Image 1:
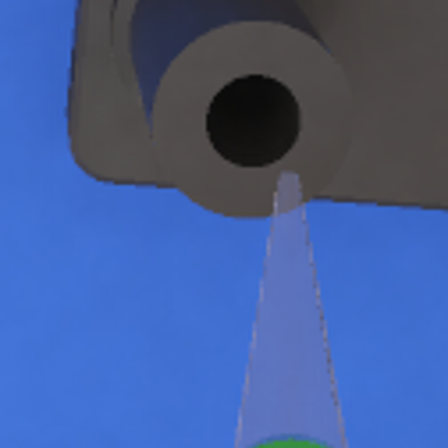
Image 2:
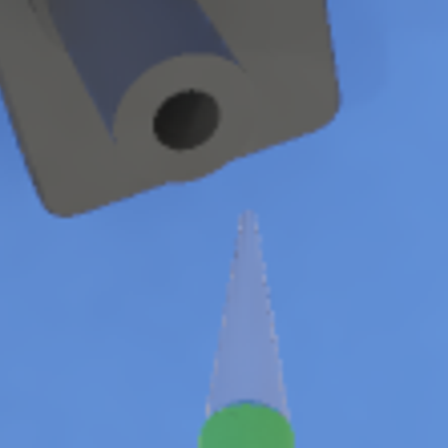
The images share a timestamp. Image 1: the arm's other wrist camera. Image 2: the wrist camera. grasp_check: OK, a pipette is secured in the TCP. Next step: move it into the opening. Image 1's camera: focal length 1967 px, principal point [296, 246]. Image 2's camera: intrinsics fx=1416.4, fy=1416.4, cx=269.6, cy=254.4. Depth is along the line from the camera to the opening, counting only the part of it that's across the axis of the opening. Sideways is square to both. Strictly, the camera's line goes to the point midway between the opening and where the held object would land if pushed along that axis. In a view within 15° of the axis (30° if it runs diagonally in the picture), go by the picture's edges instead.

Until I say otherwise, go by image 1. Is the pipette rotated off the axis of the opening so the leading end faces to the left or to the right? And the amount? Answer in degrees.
Right, 14°
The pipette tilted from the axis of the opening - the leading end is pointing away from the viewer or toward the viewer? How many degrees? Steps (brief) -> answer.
Leading end at [288, 180]
30 mm back along its center line: [290, 418]
If it were straight, that would be at [345, 301]
The difference has a component of 93.5 px away from the viewer
At about 12.9 px/mm, that's 93.5 / 12.9 = 7.2 mm
Its tail end leans asin(7.2 / 30) = 14° that way, so its leading end points toward the viewer
=> Toward, 14°
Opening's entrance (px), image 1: [253, 121]
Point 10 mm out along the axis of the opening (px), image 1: [266, 150]
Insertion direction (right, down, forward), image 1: [-0.14, -0.32, 0.94]
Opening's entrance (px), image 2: [186, 120]
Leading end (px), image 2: [248, 216]
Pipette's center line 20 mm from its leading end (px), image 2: [247, 325]
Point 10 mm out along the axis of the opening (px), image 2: [211, 162]
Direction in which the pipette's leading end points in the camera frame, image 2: [-0.01, -0.60, 0.80]
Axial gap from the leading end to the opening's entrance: 21.8 mm
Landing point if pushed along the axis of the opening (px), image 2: [192, 121]
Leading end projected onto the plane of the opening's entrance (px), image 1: [258, 115]
